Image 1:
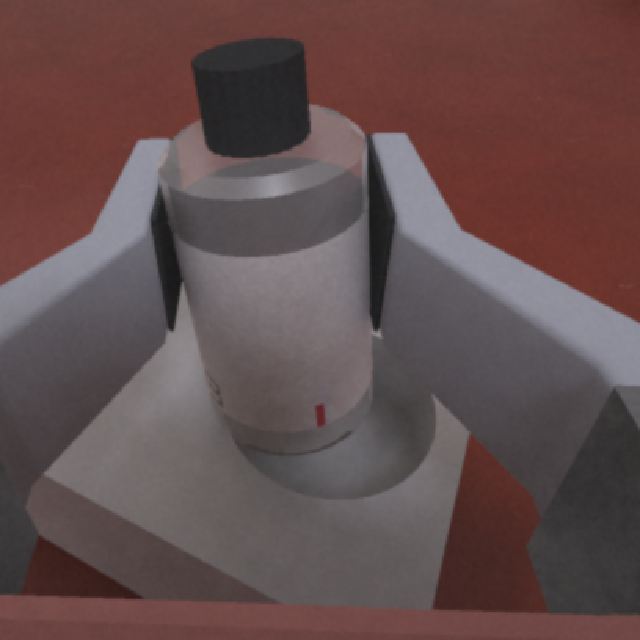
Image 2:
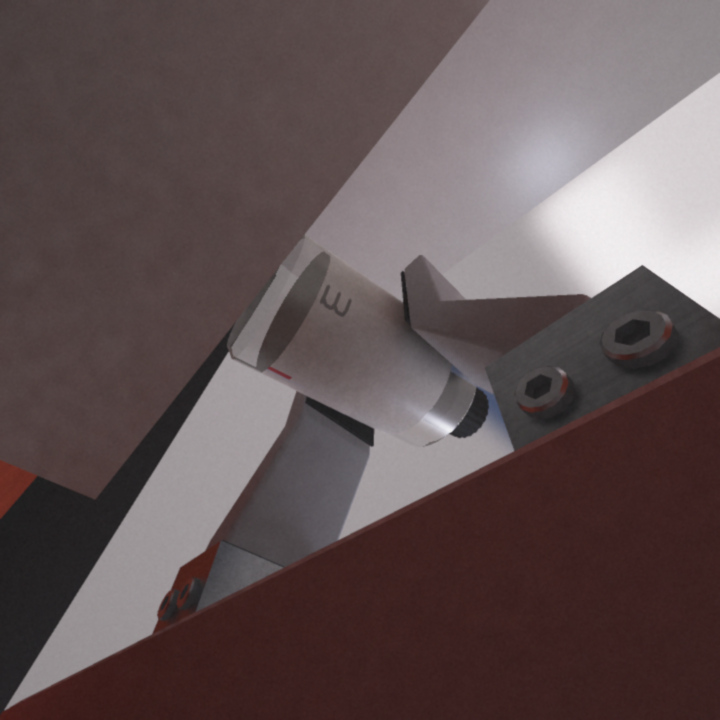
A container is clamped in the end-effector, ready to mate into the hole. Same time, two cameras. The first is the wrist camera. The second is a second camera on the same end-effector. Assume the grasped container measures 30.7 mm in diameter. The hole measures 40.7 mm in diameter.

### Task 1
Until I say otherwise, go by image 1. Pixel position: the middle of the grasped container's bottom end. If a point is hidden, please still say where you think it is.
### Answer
[291, 394]

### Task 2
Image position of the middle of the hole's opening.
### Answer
[327, 398]

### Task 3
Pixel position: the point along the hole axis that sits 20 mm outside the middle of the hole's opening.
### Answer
[332, 327]

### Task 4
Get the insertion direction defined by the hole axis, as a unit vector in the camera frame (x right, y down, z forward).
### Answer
[0.05, 0.80, 0.60]

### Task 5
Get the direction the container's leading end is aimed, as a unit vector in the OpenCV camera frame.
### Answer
[0.15, 0.85, 0.51]

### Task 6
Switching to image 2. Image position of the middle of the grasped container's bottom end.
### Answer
[258, 291]

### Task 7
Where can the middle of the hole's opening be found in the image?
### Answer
[233, 304]

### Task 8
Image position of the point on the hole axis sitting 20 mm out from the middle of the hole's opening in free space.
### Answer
[304, 355]

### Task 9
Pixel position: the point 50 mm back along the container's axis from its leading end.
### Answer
[426, 389]

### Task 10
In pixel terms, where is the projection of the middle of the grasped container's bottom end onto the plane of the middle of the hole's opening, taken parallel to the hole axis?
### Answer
[249, 284]

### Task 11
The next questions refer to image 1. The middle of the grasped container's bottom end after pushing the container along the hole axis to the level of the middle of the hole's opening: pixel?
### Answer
[291, 401]

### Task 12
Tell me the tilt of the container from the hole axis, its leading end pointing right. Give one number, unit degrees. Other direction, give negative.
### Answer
6

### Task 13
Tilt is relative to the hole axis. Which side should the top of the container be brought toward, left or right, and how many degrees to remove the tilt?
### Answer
Right, 6°

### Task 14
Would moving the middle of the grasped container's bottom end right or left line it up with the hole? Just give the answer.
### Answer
right

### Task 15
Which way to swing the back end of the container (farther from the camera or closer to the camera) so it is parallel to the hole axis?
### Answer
closer

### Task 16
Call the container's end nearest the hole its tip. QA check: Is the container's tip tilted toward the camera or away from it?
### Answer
The tip is tilted 5° toward the camera.

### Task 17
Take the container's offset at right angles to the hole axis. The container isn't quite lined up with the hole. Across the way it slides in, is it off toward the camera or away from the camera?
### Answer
toward

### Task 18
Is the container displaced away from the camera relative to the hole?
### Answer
No

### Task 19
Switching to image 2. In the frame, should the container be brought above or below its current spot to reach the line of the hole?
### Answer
Below

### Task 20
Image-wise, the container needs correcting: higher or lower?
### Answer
Lower
